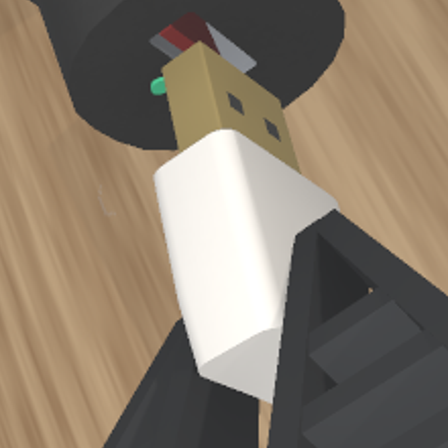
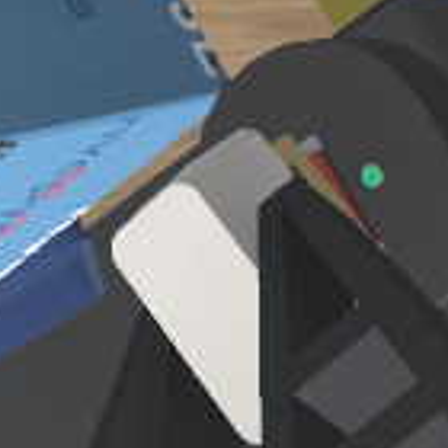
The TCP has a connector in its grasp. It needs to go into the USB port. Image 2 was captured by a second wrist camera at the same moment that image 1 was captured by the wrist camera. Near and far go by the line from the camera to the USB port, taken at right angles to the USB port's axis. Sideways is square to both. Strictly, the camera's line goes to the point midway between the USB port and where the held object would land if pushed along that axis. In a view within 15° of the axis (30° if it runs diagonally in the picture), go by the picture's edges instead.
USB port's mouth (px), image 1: [205, 52]
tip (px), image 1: [222, 83]
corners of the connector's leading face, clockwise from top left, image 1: [159, 66], [199, 38], [280, 99], [242, 123]
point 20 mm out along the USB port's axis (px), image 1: [286, 232]
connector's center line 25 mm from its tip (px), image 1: [282, 318]
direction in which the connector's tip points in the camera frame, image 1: [-0.24, -0.86, 0.45]
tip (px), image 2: [312, 199]
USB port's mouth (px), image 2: [330, 205]
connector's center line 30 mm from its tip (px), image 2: [218, 310]
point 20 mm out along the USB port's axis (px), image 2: [239, 240]
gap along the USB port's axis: 3 mm
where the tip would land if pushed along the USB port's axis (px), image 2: [325, 195]
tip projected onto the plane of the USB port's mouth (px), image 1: [210, 57]
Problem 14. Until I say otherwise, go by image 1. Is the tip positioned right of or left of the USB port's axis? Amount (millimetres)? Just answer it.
0 mm
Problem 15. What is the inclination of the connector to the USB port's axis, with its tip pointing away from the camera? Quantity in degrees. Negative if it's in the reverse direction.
8
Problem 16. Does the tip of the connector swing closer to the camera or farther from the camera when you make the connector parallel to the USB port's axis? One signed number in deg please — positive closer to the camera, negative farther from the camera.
8
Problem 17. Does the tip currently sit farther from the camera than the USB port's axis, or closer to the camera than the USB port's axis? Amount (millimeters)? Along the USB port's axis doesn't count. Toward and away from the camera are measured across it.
farther, 1 mm
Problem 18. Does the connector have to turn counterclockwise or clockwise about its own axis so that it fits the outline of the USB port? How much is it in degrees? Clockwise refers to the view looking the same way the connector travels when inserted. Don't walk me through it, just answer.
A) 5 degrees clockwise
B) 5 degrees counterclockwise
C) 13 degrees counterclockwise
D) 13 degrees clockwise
A
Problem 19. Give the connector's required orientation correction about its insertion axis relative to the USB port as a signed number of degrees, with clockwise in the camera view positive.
5°
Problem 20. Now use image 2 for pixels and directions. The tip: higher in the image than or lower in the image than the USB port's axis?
higher
